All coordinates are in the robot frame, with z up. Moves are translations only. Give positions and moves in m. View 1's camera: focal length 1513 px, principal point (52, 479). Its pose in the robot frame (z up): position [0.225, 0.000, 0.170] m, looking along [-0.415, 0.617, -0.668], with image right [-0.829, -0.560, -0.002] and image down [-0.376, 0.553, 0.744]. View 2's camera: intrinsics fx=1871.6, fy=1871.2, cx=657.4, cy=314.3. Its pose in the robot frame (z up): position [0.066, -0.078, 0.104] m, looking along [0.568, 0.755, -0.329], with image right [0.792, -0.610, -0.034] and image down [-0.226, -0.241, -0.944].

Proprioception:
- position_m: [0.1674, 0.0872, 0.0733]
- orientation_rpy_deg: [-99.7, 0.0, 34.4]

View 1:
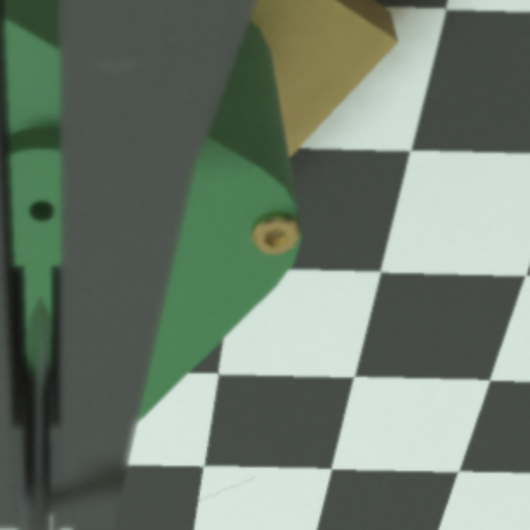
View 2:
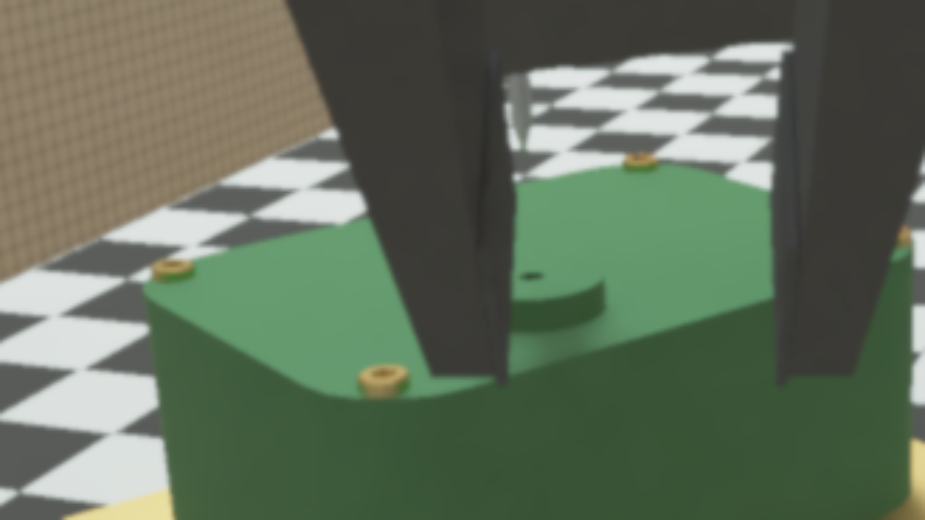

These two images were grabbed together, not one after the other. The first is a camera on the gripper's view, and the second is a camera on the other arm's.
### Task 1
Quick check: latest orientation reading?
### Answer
[-99.7, 0.0, 34.4]
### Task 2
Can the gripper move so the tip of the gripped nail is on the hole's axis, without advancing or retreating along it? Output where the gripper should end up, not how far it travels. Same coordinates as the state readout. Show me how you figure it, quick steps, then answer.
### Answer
Now at [0.1674, 0.0872, 0.0733]
Move by [0.0000, -0.0001, 0.0000]
x: 0.1674 + 0.0000 = 0.1674
y: 0.0872 - 0.0001 = 0.0871
z: 0.0733 + 0.0000 = 0.0733
Answer: [0.1674, 0.0871, 0.0733]
